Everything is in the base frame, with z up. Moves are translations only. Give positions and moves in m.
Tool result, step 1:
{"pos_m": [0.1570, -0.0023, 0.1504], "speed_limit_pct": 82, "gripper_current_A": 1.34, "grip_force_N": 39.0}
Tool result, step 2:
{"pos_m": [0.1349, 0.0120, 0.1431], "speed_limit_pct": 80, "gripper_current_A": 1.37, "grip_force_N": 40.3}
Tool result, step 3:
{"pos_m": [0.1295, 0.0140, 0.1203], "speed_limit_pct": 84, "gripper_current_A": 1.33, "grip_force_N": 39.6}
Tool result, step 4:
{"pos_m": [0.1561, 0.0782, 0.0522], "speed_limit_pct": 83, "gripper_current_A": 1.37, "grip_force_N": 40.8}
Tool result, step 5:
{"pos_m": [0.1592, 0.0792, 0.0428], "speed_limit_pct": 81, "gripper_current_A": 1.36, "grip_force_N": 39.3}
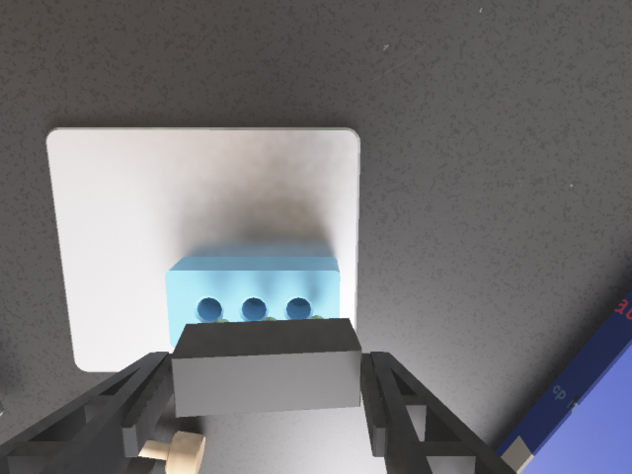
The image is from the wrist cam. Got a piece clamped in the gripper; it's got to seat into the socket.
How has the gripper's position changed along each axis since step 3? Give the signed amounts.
[0.0297, 0.0652, -0.0775]
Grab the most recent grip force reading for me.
39.3 N
